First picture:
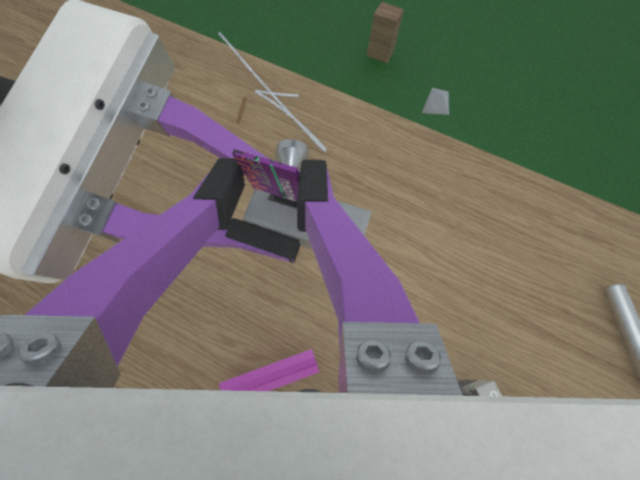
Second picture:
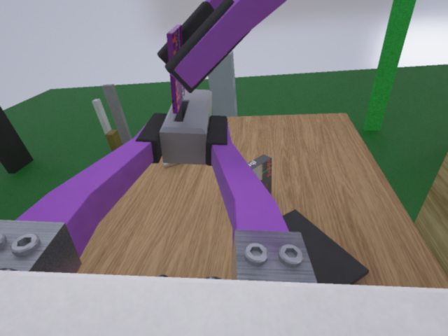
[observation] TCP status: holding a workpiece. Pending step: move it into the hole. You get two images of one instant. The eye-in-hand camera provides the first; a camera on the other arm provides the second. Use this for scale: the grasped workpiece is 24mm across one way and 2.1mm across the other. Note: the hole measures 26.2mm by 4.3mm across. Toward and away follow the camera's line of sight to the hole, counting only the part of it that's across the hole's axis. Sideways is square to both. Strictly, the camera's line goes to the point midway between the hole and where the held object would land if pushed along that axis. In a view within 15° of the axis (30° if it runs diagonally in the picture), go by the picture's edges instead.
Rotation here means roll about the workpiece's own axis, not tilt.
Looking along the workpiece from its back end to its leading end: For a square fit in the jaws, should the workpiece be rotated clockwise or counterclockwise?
Counterclockwise

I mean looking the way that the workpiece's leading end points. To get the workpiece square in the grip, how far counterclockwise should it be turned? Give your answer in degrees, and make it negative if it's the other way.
18

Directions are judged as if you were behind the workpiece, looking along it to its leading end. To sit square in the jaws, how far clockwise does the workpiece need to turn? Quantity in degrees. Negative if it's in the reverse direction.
-18

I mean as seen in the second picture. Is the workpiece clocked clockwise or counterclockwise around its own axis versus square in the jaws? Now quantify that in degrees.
Clockwise, 18 deg
